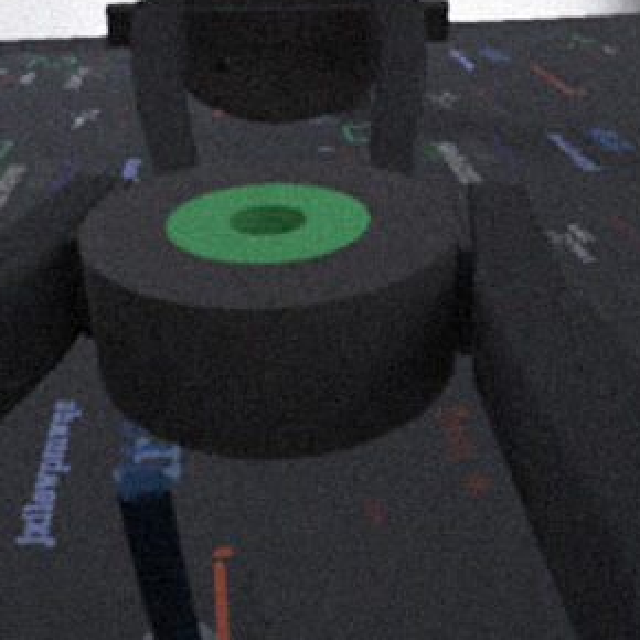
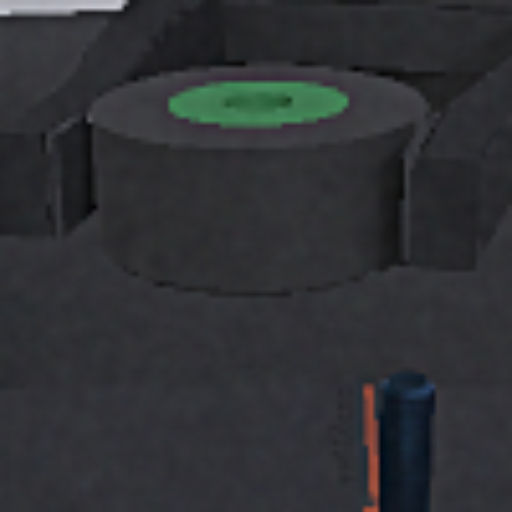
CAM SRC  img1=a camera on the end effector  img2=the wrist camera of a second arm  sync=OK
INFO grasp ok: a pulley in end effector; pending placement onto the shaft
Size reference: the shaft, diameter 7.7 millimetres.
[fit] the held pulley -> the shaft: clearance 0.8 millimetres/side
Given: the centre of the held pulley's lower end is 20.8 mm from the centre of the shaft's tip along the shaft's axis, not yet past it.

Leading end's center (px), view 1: [277, 357]
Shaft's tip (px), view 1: [140, 480]
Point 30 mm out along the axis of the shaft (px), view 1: [106, 289]
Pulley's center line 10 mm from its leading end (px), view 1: [272, 286]
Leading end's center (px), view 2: [260, 234]
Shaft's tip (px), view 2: [407, 380]
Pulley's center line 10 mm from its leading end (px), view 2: [259, 164]
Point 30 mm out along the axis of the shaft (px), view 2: [413, 177]
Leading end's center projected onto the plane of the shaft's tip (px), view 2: [263, 371]
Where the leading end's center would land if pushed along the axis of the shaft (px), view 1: [290, 484]

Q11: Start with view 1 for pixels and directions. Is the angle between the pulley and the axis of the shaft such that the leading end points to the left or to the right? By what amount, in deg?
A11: 0 degrees

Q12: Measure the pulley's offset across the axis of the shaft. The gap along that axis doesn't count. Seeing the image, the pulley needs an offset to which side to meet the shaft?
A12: The left

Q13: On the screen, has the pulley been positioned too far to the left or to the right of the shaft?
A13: It has been positioned too far to the right.

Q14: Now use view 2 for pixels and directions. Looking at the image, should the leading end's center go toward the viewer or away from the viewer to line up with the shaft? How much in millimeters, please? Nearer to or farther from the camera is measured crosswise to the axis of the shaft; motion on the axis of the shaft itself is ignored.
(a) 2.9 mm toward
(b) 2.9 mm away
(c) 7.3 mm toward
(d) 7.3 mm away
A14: a

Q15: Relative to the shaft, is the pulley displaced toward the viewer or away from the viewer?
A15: Away from the viewer
